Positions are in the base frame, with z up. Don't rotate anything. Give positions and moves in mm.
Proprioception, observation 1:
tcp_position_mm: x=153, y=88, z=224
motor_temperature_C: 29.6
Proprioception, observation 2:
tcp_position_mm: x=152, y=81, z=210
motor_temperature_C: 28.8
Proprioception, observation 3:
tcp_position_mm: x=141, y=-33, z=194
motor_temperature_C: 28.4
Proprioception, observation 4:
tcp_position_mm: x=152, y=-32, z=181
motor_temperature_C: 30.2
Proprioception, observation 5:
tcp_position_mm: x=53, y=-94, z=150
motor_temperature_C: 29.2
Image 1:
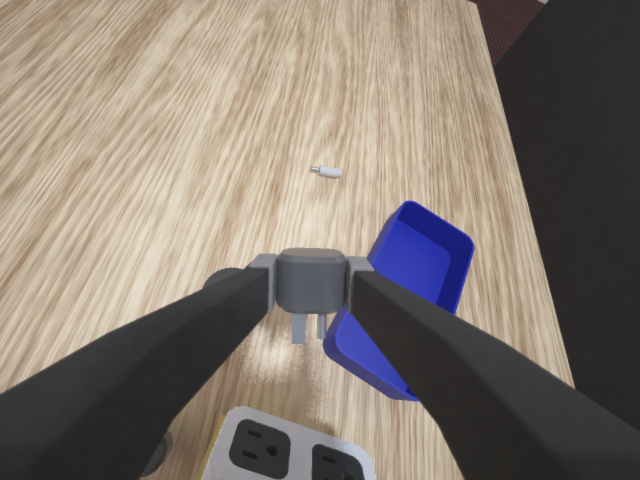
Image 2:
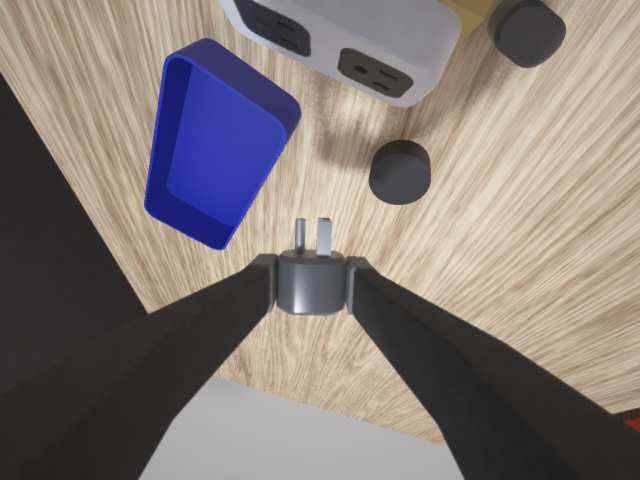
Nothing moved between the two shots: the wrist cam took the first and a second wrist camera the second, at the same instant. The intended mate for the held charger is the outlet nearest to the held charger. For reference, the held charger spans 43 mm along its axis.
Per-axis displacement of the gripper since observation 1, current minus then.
x=-100, y=-182, z=-74
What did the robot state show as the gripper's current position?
x=53, y=-94, z=150
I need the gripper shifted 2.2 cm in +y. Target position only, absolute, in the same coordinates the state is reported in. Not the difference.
x=53, y=-72, z=150
